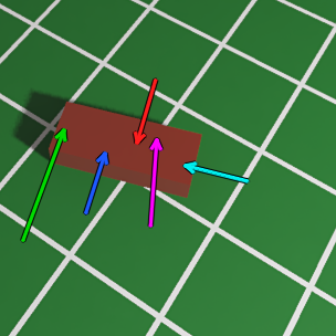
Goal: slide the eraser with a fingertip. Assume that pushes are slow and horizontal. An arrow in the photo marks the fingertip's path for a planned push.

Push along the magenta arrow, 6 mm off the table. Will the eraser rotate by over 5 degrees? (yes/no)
yes
